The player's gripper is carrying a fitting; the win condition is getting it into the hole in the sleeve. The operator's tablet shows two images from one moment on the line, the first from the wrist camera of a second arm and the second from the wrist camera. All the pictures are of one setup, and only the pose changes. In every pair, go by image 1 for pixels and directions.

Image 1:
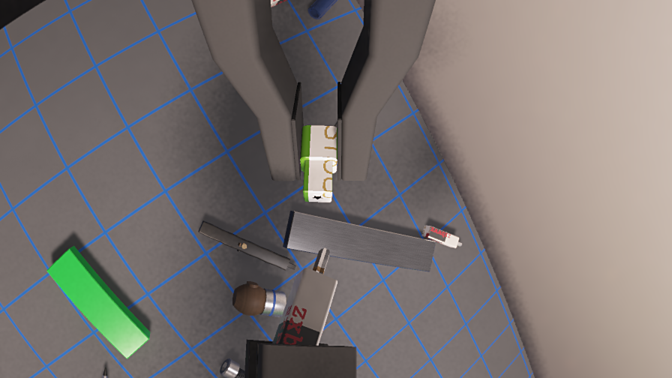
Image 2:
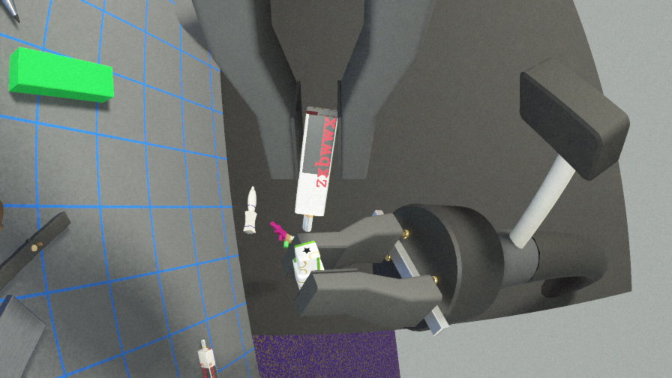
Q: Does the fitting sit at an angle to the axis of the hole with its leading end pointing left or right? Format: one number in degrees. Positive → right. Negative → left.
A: 15
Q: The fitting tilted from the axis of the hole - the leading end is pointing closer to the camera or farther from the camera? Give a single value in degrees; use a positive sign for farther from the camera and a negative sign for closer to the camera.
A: 14
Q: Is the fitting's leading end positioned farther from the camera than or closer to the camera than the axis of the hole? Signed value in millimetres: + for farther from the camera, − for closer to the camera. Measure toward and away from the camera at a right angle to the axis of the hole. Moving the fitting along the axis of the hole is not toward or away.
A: -0.2

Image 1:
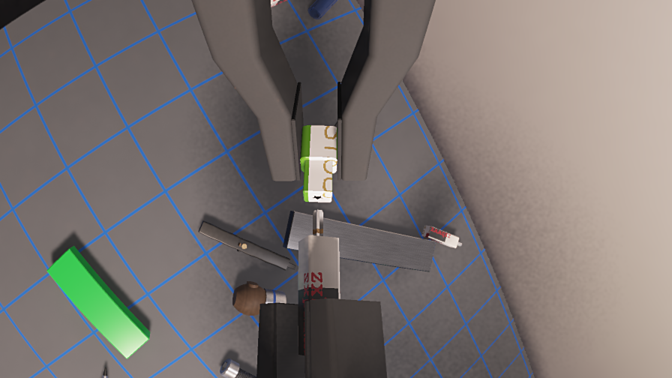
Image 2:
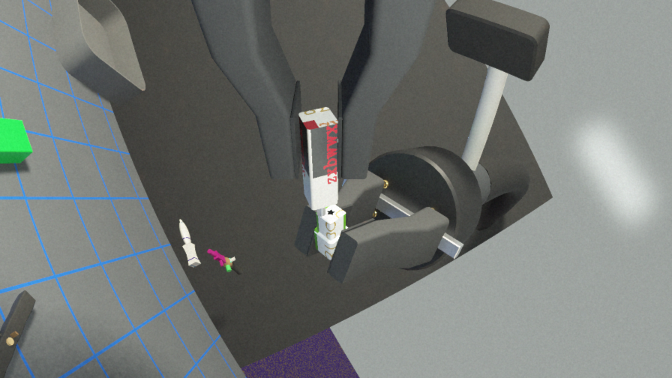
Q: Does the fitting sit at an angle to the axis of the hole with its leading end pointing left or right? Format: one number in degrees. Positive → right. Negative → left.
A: -2
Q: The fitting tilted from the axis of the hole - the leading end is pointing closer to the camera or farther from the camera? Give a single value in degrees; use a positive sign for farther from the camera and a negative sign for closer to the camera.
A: 0
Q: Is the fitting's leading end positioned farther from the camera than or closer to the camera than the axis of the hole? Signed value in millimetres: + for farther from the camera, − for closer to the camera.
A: 5.6

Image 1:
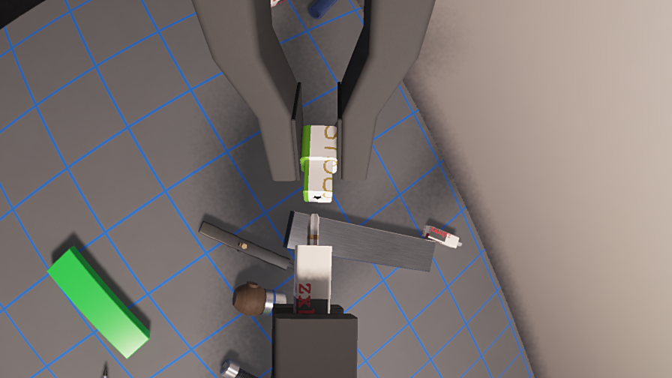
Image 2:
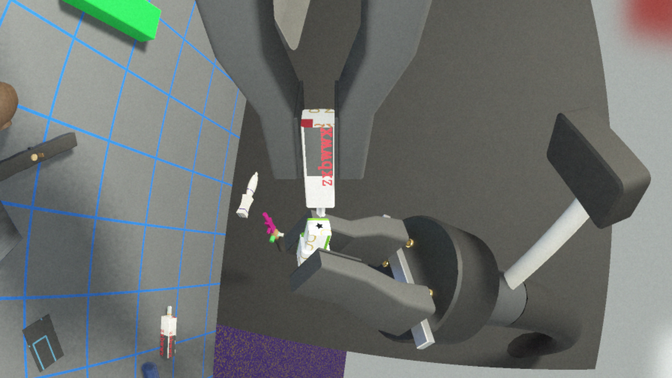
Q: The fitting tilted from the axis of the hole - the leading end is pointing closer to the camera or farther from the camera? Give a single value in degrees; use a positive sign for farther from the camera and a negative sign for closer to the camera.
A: -12
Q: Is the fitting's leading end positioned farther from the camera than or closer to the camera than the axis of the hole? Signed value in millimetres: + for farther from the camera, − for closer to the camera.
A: 0.1

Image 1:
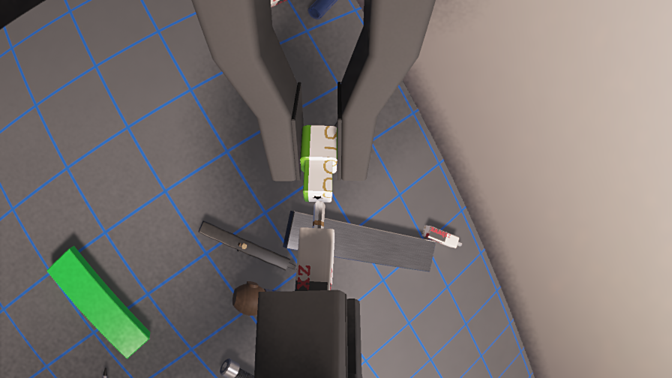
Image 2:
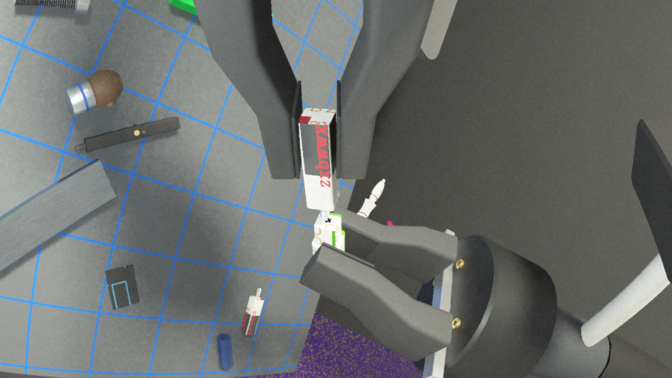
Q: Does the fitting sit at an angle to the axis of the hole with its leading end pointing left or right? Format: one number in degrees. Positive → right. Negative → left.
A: 2
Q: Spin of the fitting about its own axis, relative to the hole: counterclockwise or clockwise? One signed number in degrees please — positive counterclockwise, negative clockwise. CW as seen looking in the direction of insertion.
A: 3
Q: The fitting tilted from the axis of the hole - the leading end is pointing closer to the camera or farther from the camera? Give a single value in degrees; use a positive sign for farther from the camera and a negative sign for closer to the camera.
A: -2
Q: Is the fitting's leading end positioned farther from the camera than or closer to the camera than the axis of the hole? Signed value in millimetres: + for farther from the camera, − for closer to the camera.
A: 1.0

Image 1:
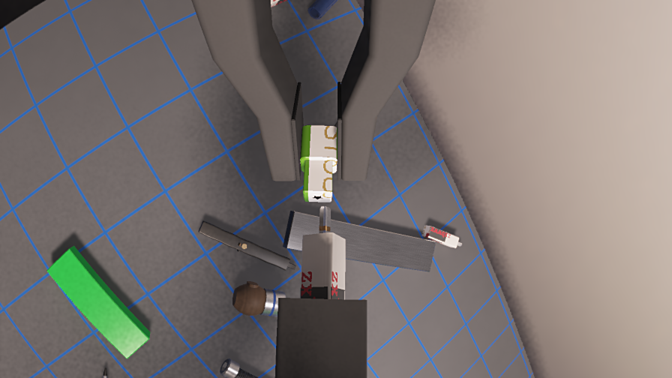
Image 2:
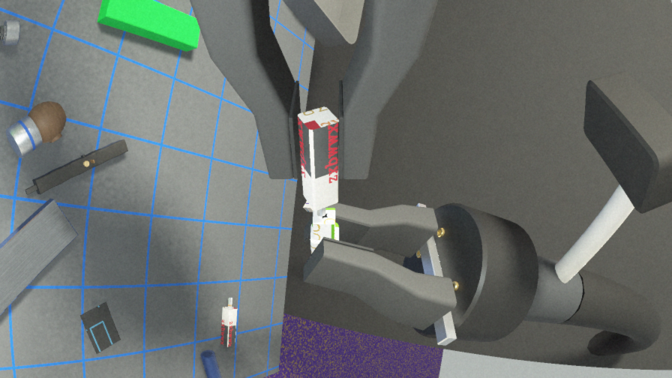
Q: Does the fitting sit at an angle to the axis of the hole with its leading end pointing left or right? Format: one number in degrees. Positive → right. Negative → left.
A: 0
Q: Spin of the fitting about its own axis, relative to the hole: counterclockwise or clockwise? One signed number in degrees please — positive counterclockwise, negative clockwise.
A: 28
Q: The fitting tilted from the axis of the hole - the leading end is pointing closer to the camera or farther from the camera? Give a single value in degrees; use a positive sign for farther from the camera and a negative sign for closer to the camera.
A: 0
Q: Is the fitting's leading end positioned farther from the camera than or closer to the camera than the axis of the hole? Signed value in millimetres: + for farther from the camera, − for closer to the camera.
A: 1.0
